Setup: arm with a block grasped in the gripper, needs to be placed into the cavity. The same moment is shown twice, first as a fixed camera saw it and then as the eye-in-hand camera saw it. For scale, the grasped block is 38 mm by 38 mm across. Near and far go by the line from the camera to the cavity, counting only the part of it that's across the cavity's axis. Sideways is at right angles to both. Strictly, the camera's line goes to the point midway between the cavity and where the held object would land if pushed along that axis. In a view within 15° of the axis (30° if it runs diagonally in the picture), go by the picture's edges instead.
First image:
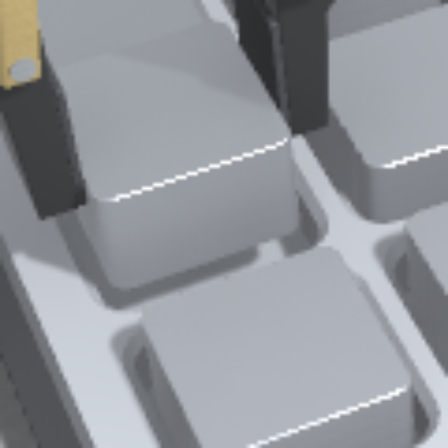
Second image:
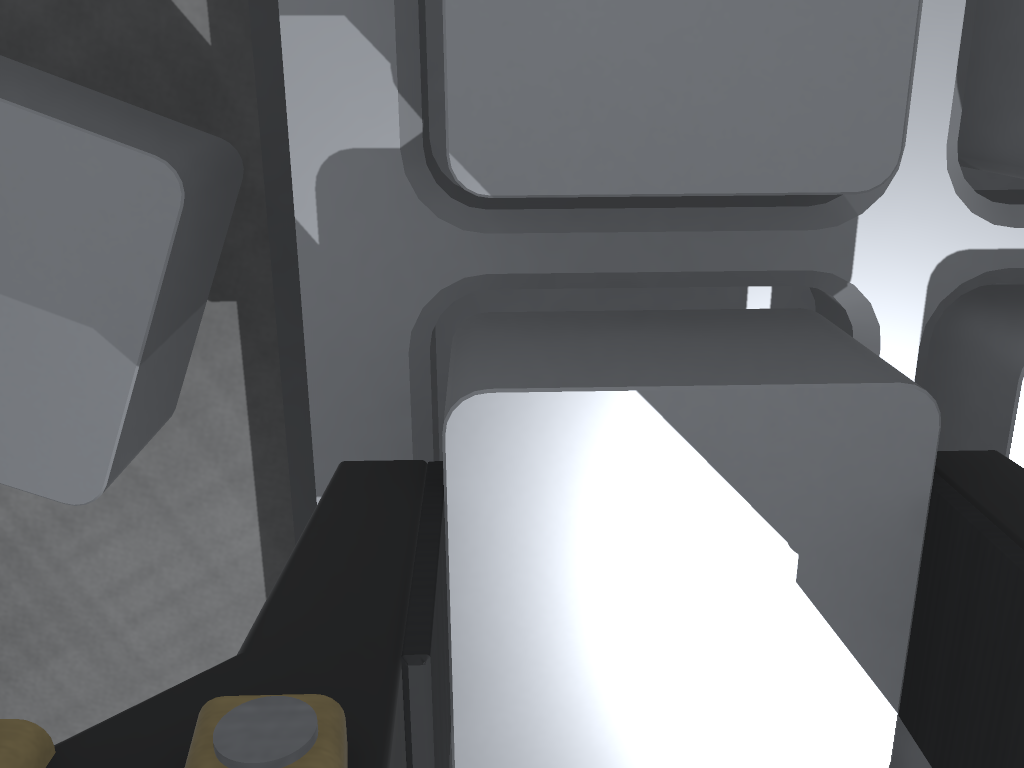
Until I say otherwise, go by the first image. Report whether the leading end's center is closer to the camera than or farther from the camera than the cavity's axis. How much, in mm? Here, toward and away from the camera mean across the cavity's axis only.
Farther, 0.8 mm
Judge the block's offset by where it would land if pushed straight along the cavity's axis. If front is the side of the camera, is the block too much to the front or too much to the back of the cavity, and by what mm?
Too much to the back, 0.8 mm.
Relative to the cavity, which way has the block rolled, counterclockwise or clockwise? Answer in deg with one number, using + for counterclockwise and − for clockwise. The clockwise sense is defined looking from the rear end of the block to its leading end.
0.0
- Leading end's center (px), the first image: [177, 196]
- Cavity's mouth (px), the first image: [181, 200]
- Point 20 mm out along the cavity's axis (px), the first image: [168, 124]
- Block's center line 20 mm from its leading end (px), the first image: [165, 121]
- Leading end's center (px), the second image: [637, 486]
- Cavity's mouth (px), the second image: [640, 494]
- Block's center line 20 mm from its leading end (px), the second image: [674, 585]
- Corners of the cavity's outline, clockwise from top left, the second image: [426, 294], [867, 289], [824, 665], [439, 674]
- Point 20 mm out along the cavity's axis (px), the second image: [677, 594]
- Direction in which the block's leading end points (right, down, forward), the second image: [-0.03, -0.31, 0.95]
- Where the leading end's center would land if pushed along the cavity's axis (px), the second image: [636, 485]
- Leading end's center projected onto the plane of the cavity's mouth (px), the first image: [177, 197]
